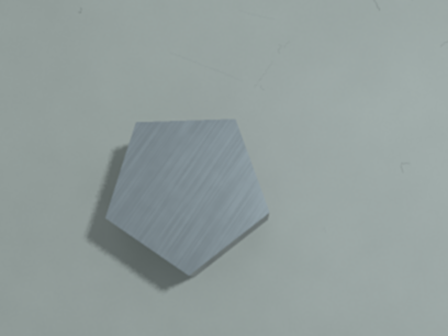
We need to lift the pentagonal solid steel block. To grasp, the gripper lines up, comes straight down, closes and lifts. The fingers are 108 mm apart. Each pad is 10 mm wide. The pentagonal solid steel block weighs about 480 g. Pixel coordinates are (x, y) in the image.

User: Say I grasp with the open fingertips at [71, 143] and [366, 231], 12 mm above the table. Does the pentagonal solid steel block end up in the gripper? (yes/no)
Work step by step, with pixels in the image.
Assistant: Way in: clear.
The fingers overlap it by 21 mm from their tips.
Width at the pads: 50 mm
Once gripped, the pads press on it about 10° from head-on.
Weight: about 480 g
Center of mass: [190, 193], 6 mm horizontally from the middle of where it's gripped
The pads can hold that.
Answer: yes
